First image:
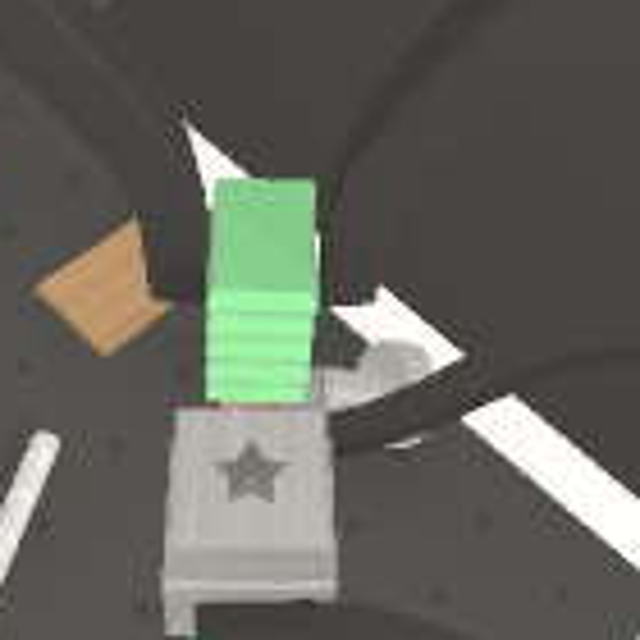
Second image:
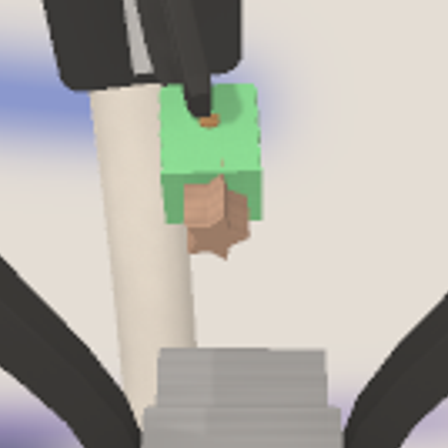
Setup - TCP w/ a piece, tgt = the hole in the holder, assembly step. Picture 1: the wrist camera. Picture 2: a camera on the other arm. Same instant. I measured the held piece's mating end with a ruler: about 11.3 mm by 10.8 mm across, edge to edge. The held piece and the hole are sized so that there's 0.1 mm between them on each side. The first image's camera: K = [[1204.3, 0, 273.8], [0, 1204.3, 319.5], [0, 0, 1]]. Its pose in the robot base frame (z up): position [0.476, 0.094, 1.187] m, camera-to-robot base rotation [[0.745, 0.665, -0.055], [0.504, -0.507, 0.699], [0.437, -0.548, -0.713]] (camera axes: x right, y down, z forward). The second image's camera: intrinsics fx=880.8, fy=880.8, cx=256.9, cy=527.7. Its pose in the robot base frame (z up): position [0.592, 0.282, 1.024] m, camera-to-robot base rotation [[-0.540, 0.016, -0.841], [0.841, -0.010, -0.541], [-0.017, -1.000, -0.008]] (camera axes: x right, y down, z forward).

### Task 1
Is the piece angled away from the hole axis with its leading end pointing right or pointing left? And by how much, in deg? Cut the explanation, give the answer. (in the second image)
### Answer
3 degrees right

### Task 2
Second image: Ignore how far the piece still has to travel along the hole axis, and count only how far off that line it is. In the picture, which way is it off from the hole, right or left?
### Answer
left

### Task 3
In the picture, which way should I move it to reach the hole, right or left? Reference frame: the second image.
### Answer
right
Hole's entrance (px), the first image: [250, 473]
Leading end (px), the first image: [254, 382]
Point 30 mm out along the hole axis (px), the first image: [251, 353]
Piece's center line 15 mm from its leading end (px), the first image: [258, 313]
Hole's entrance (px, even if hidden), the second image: [242, 391]
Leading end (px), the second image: [214, 239]
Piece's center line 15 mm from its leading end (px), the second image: [211, 171]
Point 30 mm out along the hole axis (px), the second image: [242, 241]
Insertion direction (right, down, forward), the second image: [0.01, 0.91, -0.41]
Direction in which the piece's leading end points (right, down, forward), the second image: [0.06, 0.92, -0.38]
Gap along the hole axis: 30.0 mm
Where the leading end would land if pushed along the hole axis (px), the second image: [212, 390]
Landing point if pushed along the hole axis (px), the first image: [252, 500]
